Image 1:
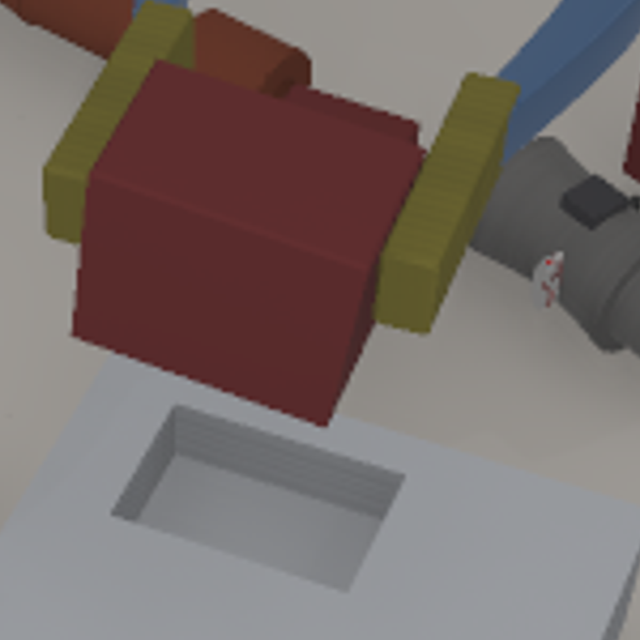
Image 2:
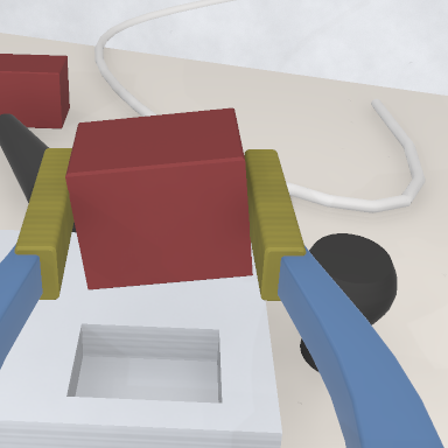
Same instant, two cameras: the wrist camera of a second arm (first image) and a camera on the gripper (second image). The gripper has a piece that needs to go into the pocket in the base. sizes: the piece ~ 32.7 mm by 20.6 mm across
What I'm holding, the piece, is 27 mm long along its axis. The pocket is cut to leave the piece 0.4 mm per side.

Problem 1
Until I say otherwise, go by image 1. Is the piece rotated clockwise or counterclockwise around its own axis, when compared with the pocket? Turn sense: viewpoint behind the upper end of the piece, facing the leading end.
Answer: counterclockwise
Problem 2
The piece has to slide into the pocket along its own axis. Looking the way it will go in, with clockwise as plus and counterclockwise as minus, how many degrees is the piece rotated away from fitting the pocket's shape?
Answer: -2°
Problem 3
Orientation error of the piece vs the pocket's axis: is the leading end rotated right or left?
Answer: left
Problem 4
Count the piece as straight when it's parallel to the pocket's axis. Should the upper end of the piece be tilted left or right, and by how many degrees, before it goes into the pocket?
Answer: Left, 7 degrees
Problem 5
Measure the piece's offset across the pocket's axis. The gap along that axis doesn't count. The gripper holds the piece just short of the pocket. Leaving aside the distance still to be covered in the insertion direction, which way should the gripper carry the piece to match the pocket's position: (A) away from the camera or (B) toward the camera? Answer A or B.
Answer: B
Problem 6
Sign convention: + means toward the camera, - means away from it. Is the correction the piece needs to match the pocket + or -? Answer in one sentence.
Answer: The correction is +.
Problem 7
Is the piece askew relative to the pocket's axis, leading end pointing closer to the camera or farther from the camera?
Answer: farther
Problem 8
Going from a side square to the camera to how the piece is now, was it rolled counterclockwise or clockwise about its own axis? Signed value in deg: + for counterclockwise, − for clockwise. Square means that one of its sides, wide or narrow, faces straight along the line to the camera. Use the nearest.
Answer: -12
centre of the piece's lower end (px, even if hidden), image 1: (226, 326)
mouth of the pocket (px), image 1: (258, 494)
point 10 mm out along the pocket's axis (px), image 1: (260, 444)
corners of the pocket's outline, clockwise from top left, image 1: (174, 403), (406, 475), (347, 593), (109, 514)
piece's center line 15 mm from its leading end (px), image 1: (244, 238)
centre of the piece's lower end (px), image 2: (169, 251)
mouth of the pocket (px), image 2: (147, 361)
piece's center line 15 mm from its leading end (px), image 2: (162, 191)
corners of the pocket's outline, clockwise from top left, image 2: (81, 323), (219, 329), (222, 403), (66, 396)
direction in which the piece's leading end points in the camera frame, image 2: [0.11, 0.90, 0.43]
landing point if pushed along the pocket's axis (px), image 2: (167, 358)
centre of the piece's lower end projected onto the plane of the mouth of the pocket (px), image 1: (223, 490)
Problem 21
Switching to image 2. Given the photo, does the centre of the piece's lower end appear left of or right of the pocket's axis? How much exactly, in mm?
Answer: 5 mm right
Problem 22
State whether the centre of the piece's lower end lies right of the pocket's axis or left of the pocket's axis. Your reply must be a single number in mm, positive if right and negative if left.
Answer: 5
